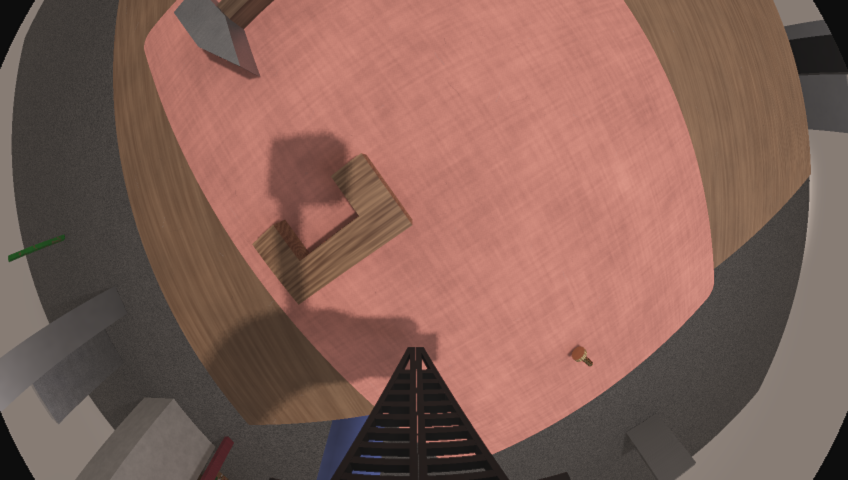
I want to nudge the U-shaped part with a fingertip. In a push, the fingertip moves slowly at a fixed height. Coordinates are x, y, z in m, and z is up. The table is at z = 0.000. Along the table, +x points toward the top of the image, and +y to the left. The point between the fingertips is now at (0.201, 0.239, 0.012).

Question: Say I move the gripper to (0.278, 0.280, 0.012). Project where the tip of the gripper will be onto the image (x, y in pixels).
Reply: (337, 228)

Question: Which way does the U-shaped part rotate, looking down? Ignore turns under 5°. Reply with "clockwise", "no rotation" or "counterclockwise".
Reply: counterclockwise
